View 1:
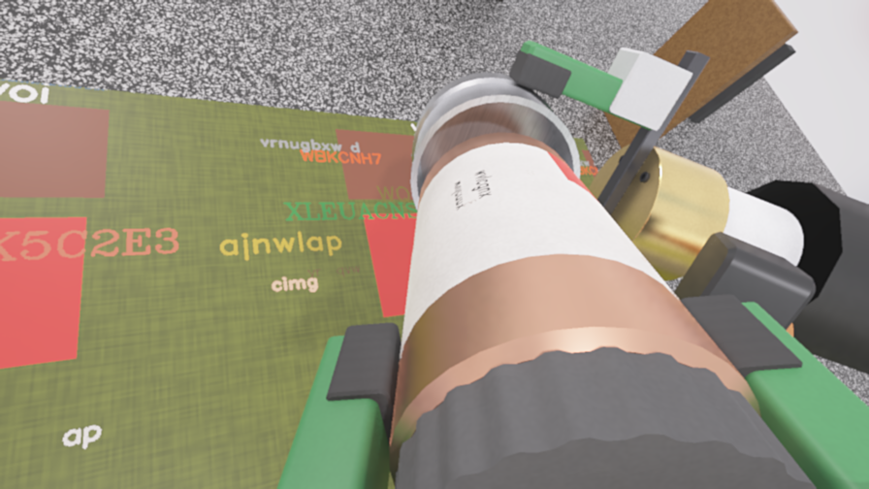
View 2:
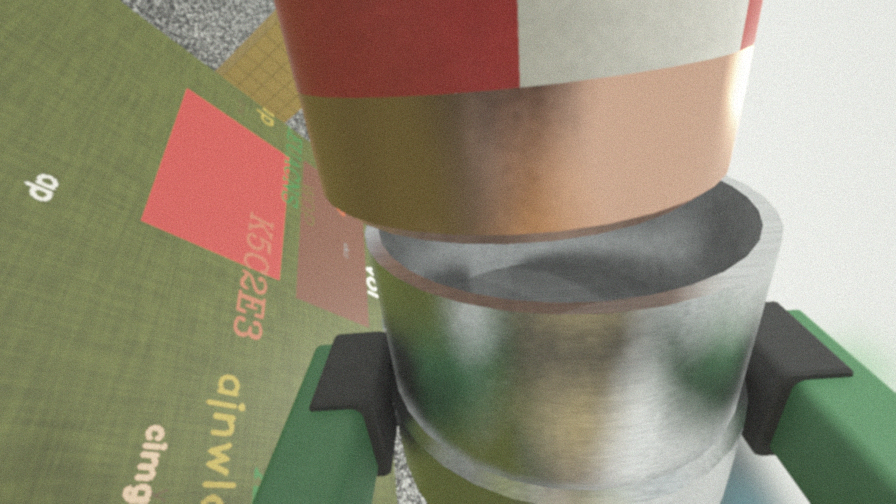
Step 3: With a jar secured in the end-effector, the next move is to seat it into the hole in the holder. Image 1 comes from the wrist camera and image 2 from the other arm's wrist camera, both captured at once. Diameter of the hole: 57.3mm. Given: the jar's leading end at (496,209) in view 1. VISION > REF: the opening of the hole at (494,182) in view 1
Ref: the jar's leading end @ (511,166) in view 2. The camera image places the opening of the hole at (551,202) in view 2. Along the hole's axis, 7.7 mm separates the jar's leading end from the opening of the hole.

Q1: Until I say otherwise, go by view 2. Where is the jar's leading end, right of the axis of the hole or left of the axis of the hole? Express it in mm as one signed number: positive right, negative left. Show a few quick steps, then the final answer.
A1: Leading end at (511,166), hole at (551,202)
Gap along the axis ≈ 7.7 mm
Pushed straight in, it lands at (513,212)
Its miss has a component of 38.4 px left
Scale that way ≈ 6.28 px/mm
Offset = 38.4 / 6.28 = 6.1 mm
Answer: -6.1
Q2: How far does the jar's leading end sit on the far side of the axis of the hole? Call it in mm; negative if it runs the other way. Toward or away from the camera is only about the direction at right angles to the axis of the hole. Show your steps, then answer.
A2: View 2: leading end at (511,166), hole at (551,202)
View 1: leading end at (496,209), hole at (494,182)
Let g be the gap along the axis, d the offset away from view 2's camera, and s the offset to the right in view 2
s ≈ -6.1 mm
In view 2 it looks 5.7 mm out along the axis: 0.93 g + 0.37 d + 0.02 s = 5.7
In view 1 it looks 9.1 mm out along the axis: 0.37 g - 0.7 d - 0.61 s = 9.1
Solving: g = 7.7 mm, d = -3.6 mm
Answer: -3.6
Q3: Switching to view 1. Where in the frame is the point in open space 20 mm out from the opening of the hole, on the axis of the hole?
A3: (501,204)
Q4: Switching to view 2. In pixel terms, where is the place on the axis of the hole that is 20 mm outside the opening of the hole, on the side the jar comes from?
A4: (552,72)
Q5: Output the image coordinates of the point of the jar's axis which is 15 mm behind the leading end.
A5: (507,59)
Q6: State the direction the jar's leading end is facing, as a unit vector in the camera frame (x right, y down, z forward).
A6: [0.11, 0.88, 0.46]
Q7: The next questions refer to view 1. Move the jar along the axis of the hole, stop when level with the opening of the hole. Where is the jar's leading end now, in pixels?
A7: (493,200)
